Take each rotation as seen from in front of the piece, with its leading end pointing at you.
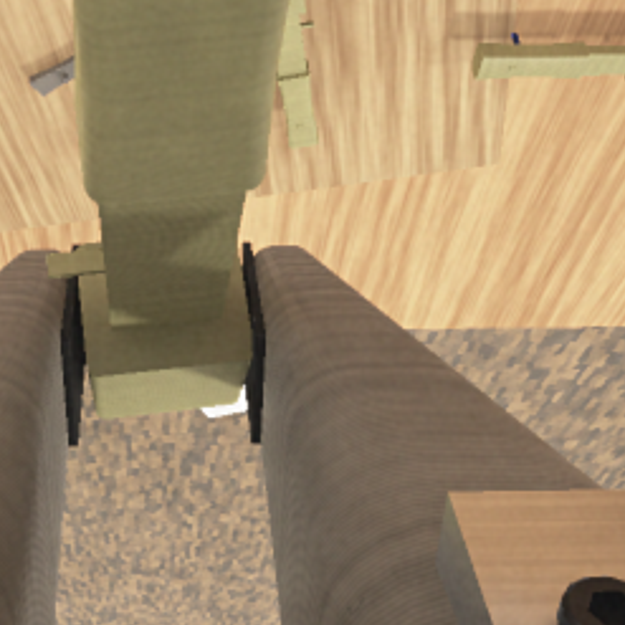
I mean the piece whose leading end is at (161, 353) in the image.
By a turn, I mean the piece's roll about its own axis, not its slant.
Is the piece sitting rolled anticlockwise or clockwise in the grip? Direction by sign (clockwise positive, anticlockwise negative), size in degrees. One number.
6

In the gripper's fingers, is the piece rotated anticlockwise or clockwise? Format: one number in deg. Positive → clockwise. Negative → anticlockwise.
6
